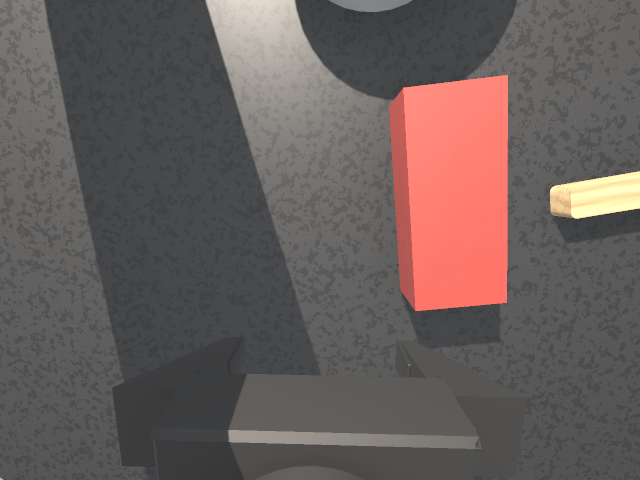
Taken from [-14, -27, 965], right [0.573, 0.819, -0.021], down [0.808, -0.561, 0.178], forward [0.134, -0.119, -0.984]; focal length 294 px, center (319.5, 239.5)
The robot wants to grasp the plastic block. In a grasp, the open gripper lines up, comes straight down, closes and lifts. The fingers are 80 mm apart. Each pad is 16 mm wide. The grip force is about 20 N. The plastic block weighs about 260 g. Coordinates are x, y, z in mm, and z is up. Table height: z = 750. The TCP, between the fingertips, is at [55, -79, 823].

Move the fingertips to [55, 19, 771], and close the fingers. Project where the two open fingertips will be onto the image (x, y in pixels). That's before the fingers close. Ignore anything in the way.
[382, 232] and [503, 234]

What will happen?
It's held firmly, and lifts cleanly.
